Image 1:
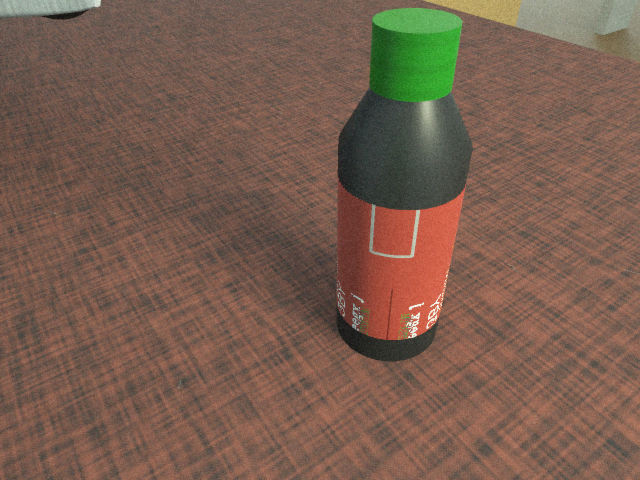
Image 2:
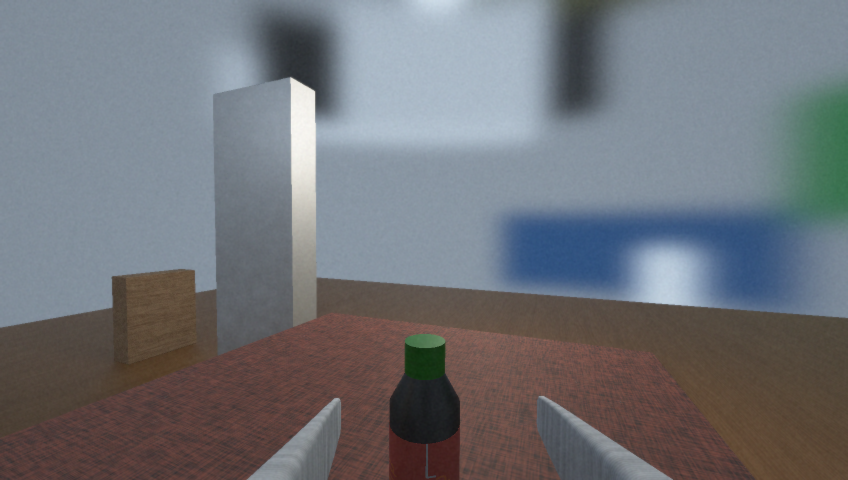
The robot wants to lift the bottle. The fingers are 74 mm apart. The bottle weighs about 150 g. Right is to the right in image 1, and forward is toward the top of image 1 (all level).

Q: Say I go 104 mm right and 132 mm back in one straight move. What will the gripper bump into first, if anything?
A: The bottle
